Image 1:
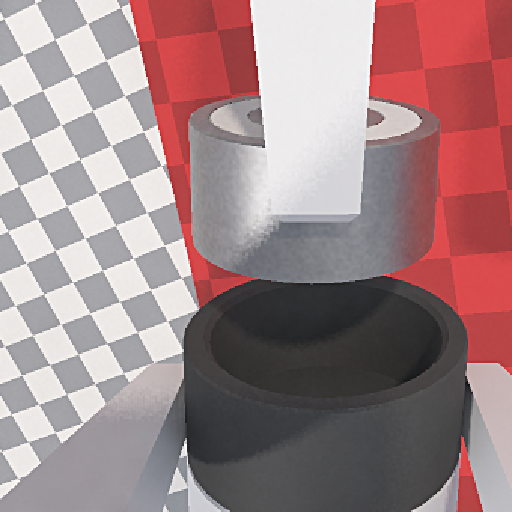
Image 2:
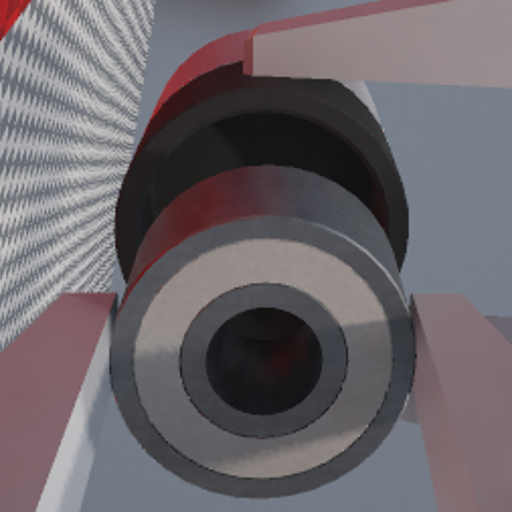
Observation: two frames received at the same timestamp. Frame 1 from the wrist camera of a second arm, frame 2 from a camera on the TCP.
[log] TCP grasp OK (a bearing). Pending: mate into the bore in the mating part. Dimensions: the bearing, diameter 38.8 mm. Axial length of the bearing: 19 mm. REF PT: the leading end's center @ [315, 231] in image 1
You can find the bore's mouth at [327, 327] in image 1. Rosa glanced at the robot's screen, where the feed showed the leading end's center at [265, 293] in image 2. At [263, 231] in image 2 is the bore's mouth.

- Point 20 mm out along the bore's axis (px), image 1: [329, 216]
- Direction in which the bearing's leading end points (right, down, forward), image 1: [-0.03, 0.97, 0.25]
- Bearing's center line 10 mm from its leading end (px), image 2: [265, 326]
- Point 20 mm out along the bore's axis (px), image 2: [261, 285]
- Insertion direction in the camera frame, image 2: [-0.07, -0.17, 0.98]
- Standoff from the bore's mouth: 1.76 cm
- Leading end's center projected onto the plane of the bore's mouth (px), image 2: [266, 244]
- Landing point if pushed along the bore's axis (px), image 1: [314, 328]
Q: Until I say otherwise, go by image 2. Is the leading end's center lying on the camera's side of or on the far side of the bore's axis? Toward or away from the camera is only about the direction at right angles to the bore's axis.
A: Far side
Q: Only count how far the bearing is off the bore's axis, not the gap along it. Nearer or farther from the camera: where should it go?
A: nearer
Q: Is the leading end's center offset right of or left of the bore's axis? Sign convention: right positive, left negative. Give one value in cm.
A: 0.07
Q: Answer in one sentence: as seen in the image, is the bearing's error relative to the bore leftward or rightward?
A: Its error is rightward.
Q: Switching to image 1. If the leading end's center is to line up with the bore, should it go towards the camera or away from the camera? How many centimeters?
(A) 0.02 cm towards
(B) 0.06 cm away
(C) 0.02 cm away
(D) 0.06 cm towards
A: B
